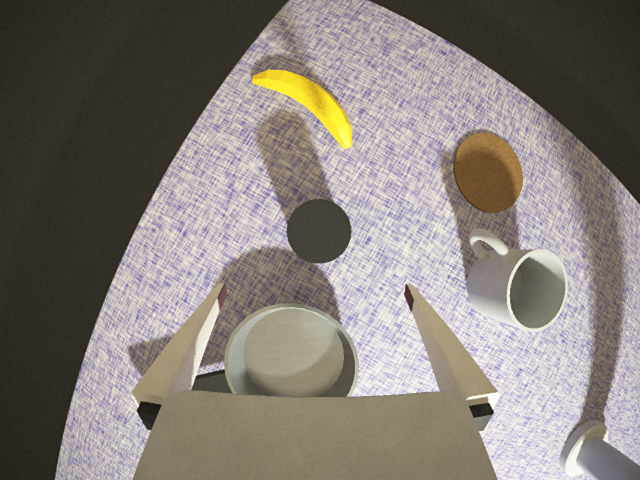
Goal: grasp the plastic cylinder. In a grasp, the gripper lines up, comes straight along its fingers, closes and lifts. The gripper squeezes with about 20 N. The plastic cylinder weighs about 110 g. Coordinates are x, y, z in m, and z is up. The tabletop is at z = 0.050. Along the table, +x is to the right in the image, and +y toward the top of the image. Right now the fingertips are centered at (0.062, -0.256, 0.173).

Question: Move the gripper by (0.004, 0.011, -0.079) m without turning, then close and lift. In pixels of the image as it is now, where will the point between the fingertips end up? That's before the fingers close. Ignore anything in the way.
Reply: (320, 265)

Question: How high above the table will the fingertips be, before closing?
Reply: 0.044 m

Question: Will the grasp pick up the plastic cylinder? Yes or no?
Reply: No

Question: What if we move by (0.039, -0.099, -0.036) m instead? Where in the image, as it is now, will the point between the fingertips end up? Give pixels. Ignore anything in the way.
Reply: (367, 411)

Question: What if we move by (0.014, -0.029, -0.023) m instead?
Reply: (337, 328)

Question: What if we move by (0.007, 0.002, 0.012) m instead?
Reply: (329, 290)

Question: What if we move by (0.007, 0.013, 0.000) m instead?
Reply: (327, 267)
